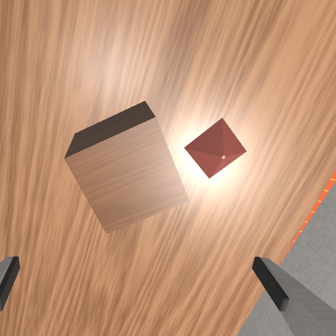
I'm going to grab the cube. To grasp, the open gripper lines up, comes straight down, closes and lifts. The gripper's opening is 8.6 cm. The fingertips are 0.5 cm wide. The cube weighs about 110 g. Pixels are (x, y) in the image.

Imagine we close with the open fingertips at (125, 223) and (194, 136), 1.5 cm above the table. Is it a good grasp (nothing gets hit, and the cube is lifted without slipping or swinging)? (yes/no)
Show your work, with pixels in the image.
Way in: clear.
The fingers overlap it by 4.2 cm from their tips.
They meet a corner or a slope.
That's too steep for friction to hold.
Answer: no
